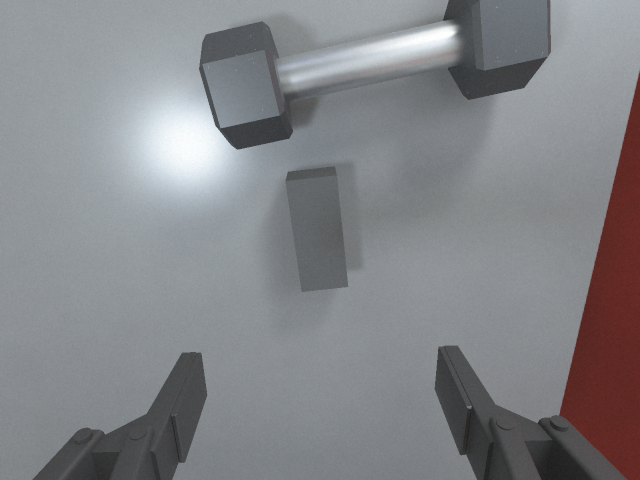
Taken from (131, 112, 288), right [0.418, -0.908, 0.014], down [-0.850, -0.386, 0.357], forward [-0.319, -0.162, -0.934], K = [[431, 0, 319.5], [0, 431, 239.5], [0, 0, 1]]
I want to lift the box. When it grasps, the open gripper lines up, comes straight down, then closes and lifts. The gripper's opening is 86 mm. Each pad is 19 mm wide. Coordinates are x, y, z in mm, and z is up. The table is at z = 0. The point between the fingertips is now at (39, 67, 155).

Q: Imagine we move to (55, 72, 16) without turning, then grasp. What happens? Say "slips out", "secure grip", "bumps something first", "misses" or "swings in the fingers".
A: secure grip
